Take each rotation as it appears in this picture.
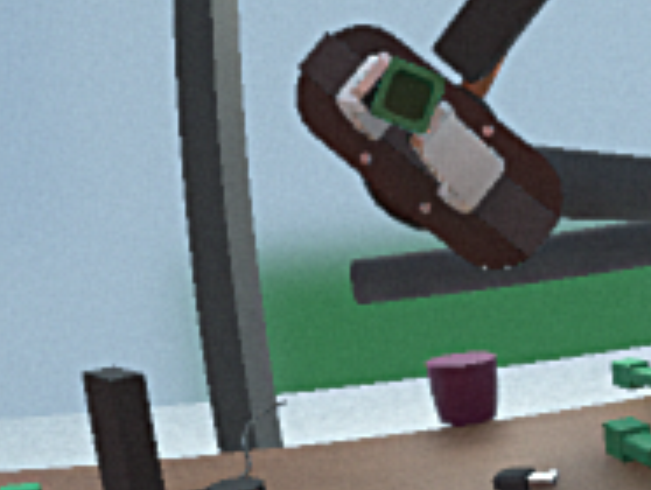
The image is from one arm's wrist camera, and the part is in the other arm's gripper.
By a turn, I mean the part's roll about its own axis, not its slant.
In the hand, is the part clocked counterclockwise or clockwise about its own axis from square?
counterclockwise

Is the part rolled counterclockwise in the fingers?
yes
